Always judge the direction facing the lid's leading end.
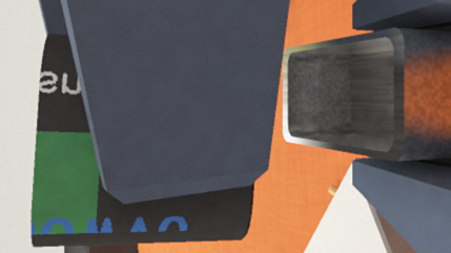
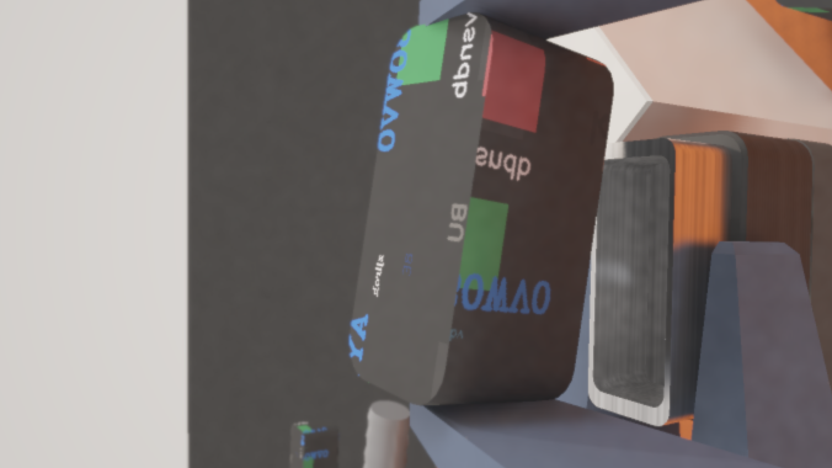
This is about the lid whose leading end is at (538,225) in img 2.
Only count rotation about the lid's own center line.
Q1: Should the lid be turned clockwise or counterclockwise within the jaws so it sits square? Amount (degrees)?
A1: 3° clockwise

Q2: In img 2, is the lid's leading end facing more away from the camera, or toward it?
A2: away

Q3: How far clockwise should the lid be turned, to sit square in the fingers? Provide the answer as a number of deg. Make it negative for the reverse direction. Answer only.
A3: 3
